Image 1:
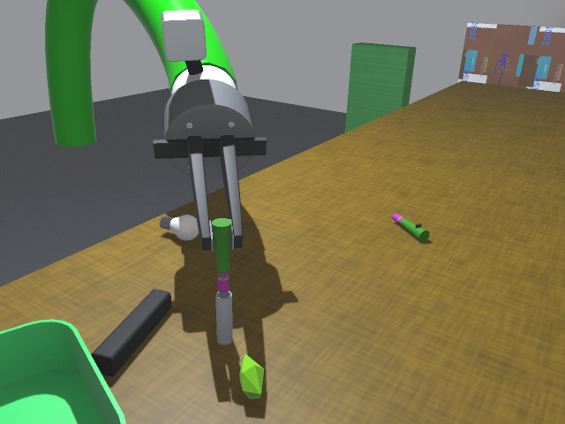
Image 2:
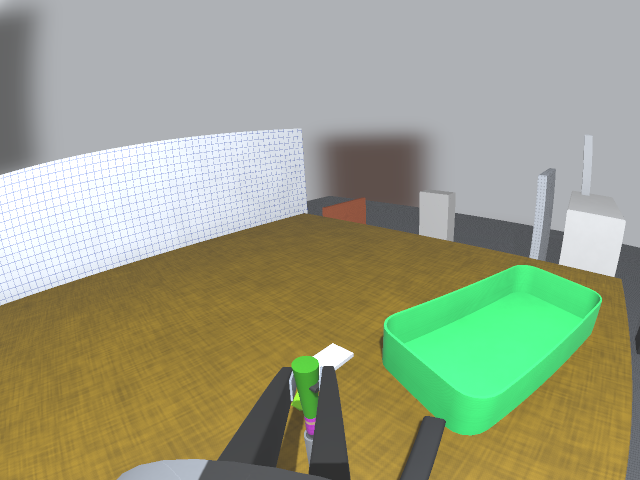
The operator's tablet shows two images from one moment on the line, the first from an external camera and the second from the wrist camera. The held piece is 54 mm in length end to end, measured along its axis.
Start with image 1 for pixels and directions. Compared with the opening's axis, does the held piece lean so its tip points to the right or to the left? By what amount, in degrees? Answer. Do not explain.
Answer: 0°
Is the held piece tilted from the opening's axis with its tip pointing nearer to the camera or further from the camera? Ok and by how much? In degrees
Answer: 0°
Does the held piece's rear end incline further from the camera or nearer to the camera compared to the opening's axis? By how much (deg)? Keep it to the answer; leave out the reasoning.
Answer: 0°
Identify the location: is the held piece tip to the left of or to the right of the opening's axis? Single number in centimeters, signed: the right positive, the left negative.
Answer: 0.00
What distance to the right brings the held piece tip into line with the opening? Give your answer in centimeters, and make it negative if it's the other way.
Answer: 0.00
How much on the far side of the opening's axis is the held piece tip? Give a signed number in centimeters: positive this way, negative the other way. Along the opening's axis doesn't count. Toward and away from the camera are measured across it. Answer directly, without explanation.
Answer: -0.01
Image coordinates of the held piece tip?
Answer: (223, 289)
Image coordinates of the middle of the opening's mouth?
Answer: (223, 294)
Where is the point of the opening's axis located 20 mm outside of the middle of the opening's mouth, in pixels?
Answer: (223, 270)
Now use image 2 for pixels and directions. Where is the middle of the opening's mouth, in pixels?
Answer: (313, 434)
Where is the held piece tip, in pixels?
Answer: (313, 430)
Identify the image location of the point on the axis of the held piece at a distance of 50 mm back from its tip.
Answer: (305, 370)
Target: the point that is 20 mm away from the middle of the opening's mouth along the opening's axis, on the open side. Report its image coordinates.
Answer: (310, 413)
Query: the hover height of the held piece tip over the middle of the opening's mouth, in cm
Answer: 0.41 cm
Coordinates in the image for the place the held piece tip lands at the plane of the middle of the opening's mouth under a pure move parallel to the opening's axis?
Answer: (313, 434)
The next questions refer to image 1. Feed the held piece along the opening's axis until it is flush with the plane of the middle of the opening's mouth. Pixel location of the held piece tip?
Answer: (223, 294)
